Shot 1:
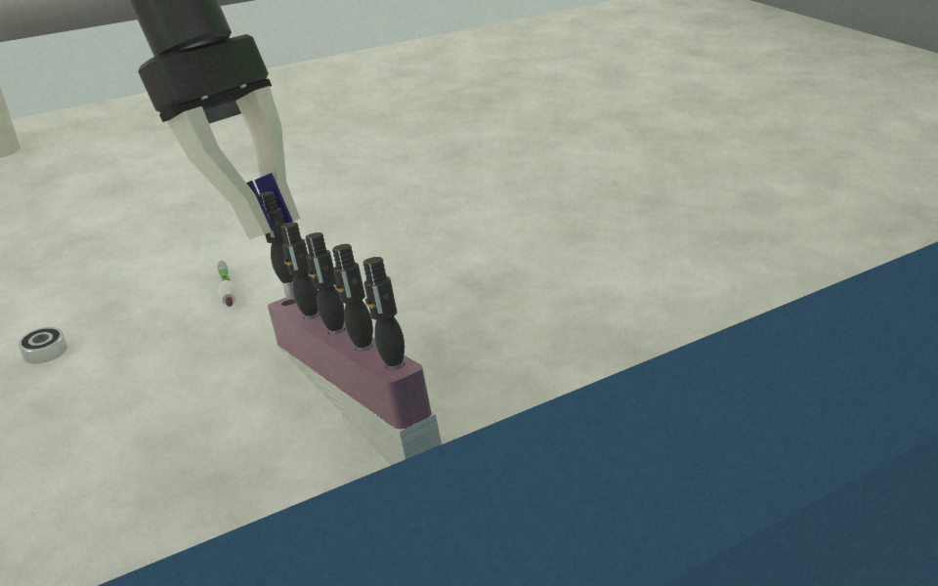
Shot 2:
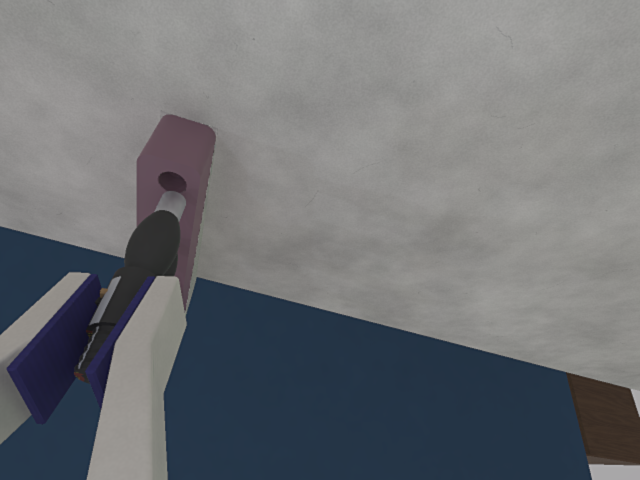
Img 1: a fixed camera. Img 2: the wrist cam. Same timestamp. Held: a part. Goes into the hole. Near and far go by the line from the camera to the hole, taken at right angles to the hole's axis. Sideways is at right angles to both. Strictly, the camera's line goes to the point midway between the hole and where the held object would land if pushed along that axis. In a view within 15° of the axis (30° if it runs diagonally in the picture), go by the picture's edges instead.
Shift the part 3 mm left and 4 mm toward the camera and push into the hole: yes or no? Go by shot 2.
No. Tilt the part's tail end 2° away from the camera, pivoting on its tip. Then make that move, and guide it straight in.
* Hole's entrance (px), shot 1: x=289, y=302
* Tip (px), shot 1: x=292, y=296
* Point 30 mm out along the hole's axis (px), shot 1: x=279, y=265
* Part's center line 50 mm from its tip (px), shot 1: x=276, y=233
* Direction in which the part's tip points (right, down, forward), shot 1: [0.18, 0.92, 0.36]
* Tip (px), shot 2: x=174, y=199
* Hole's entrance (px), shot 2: x=172, y=183
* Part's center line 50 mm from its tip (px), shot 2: x=133, y=291
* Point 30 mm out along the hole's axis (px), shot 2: x=150, y=232
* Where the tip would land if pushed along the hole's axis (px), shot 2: x=177, y=192
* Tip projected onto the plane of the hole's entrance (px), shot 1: x=294, y=302
